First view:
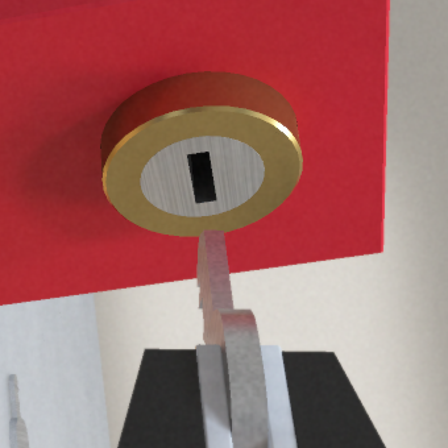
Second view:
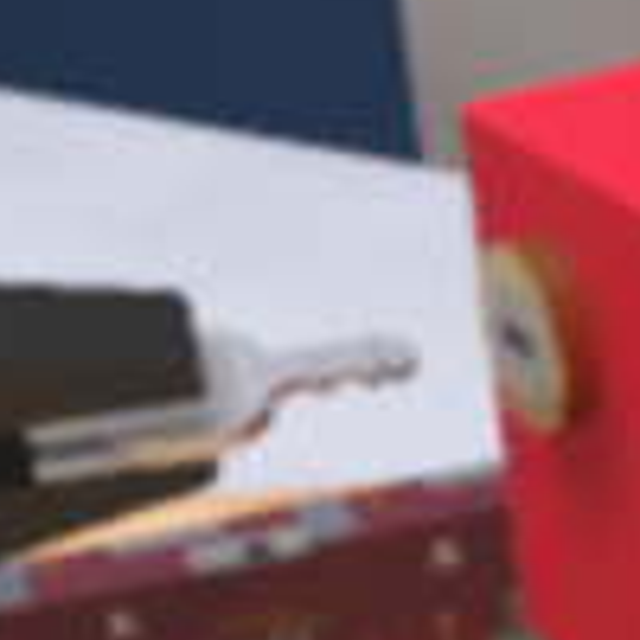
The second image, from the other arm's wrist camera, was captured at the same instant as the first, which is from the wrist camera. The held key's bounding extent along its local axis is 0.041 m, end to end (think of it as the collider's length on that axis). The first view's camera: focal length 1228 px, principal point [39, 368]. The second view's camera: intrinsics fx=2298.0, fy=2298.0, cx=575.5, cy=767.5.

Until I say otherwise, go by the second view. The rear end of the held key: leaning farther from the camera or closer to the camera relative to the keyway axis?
farther

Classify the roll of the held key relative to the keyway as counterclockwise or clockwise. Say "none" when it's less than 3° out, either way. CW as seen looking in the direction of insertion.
clockwise

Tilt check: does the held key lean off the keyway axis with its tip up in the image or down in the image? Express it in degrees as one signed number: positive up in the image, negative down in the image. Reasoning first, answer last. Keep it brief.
Tip at [417, 357]
20 mm back along its center line: [256, 382]
If it were straight, that would be at [265, 399]
The difference has a component of 19.2 px up in the image
At about 8.38 px/mm, that's 19.2 / 8.38 = 2.3 mm
Its rear end leans asin(2.3 / 20) = 7° that way, so its tip points down in the image
So: -7

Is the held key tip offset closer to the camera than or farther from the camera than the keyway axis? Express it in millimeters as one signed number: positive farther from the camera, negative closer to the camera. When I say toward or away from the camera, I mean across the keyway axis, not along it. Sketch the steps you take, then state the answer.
The second view: tip at [417, 357], keyway at [517, 340]
The first view: tip at [207, 244], keyway at [202, 177]
Let g be the gap along the axis, d the offset away from the second view's camera, and s the offset downward in the second view
s ≈ -1.2 mm
In the second view it looks 12.5 mm out along the axis: 0.94 g + 0.35 d = 12.5
In the first view it looks 7.5 mm out along the axis: 0.77 g - 0.57 d + 0.28 s = 7.5
Solving: g = 12.3 mm, d = 2.8 mm
So: 2.8
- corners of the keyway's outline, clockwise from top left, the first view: [186, 154], [209, 150], [216, 200], [195, 203]
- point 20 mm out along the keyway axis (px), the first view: [216, 316]
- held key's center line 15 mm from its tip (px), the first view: [218, 335]
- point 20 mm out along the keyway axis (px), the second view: [368, 381]
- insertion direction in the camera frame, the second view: [0.89, -0.31, 0.32]
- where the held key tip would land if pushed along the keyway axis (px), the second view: [506, 333]
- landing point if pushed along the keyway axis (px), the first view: [199, 161]

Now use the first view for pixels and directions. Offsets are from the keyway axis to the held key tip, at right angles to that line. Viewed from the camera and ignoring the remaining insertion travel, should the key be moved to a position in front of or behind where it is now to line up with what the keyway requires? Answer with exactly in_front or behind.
behind
